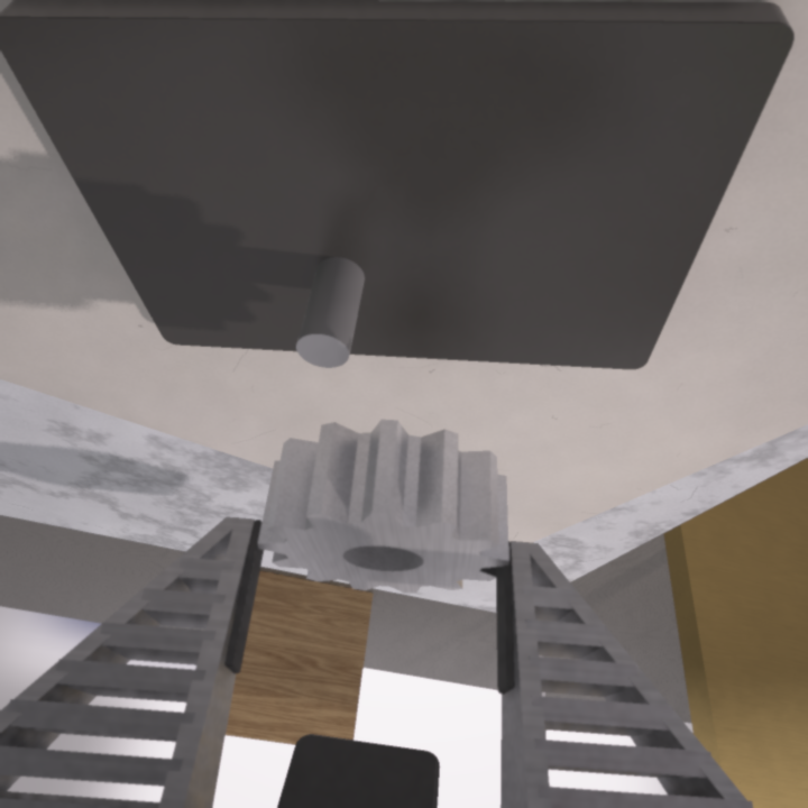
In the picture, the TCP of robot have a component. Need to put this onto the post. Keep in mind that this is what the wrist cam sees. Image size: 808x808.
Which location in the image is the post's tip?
(322,351)
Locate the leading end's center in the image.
(390,477)
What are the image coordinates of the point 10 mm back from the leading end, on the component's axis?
(385,531)
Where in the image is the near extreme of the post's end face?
(324,334)
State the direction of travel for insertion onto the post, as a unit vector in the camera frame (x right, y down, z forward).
[0.10, -0.81, 0.57]
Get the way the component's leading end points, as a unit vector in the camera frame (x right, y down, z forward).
[0.06, -0.84, 0.54]
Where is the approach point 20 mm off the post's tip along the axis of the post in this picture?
(302,439)
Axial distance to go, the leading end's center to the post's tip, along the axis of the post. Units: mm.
23.9 mm
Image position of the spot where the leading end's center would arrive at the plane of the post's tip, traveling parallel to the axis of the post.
(404,370)
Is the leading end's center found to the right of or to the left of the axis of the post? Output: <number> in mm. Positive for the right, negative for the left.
16.4
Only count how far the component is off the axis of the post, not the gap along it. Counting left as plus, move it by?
16.4 mm
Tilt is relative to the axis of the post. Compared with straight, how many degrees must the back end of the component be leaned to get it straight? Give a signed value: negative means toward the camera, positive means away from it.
-2°
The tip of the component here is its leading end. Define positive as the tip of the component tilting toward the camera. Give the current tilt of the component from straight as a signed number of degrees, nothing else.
2
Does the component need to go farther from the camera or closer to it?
Closer to the camera, by 1.2 mm.
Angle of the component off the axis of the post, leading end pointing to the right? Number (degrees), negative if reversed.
-2
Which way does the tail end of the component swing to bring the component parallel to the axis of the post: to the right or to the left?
left
